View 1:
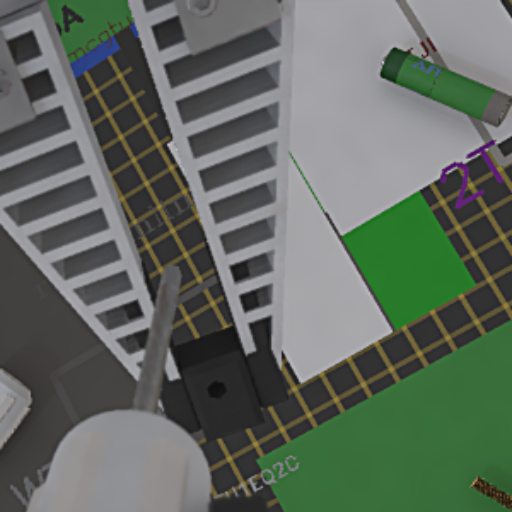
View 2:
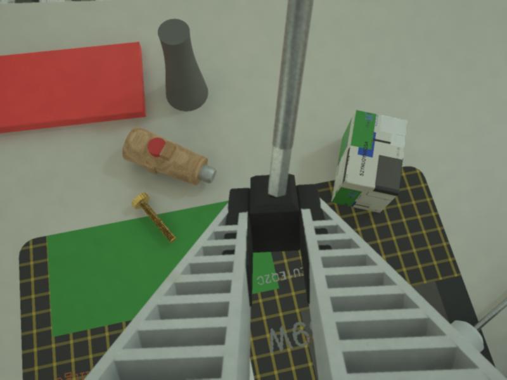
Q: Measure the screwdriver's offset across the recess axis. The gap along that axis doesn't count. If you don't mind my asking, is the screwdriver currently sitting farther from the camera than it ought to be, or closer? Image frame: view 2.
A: closer
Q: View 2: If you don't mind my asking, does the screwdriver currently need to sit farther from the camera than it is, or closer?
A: farther
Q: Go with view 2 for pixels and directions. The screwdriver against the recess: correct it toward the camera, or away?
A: away
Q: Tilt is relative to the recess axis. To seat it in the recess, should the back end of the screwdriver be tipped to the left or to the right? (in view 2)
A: left
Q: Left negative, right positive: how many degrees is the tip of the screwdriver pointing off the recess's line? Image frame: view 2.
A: -8°
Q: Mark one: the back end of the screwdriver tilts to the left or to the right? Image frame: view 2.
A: right
